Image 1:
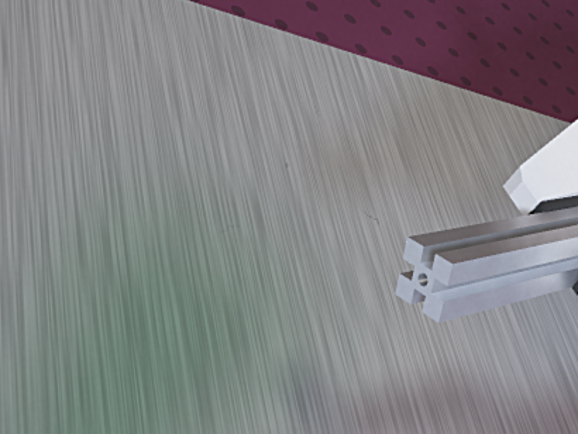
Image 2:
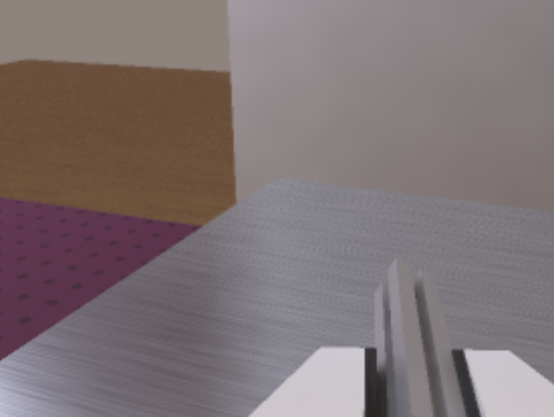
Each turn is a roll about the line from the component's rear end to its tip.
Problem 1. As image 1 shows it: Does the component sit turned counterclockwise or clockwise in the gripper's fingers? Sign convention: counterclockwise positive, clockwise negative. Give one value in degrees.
28
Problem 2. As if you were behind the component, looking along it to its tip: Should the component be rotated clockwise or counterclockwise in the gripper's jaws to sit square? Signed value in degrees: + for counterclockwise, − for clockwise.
28
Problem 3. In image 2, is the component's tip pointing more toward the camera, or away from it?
away
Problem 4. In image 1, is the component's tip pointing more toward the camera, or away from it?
toward
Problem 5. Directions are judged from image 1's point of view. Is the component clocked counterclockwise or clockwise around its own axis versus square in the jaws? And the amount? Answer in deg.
counterclockwise, 28°
